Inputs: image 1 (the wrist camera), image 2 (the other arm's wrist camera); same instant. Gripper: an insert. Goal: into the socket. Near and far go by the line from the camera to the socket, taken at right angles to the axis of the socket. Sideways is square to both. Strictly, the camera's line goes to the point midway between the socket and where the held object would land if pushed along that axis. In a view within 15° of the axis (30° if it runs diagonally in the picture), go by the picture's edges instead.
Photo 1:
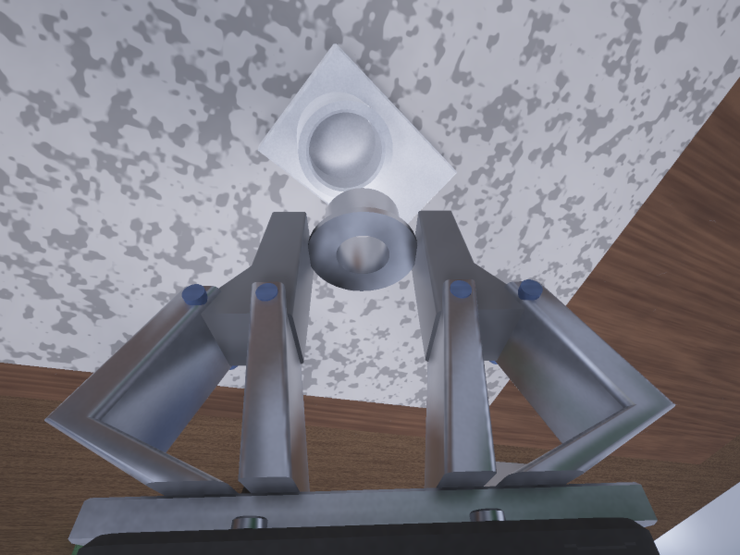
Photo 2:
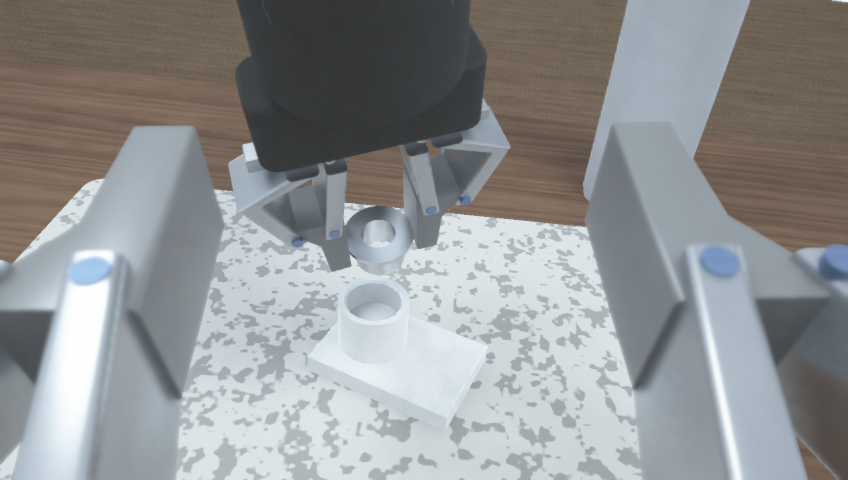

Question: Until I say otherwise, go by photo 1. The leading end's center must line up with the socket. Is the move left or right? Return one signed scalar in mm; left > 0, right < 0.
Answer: -4.9
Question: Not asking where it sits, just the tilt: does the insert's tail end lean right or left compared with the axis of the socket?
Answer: left
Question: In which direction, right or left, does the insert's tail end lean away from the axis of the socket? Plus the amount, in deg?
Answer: left, 14°
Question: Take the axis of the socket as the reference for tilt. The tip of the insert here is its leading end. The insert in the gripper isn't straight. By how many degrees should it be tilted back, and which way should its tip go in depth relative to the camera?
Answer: 11°, tip away from the camera
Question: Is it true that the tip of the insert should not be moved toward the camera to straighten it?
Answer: Yes
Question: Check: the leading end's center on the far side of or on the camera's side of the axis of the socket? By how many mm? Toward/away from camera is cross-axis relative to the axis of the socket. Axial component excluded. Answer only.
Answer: far side, 9.9 mm
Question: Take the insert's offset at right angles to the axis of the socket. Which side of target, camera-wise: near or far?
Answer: Far.
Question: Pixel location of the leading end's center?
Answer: x=362, y=219
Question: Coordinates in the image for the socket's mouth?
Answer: x=346, y=152
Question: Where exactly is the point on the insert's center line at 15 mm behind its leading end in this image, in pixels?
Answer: x=362, y=252
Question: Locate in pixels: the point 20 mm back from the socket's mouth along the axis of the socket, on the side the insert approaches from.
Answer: x=354, y=167
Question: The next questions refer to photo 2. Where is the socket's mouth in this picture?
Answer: x=373, y=299
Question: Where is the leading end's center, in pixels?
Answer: x=380, y=254
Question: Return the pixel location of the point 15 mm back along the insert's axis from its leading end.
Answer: x=378, y=235
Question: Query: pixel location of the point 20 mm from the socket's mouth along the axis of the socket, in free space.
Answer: x=374, y=270
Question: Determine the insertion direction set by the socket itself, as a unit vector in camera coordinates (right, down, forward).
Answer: [-0.07, 0.79, 0.61]
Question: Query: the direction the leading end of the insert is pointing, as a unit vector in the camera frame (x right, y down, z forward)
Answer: [0.00, 0.57, 0.82]
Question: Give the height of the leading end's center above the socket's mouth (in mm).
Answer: 39.1 mm
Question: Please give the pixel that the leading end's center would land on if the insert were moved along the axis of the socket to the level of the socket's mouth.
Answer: x=377, y=314
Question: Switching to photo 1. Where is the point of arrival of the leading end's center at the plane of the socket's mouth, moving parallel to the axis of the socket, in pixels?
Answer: x=346, y=180
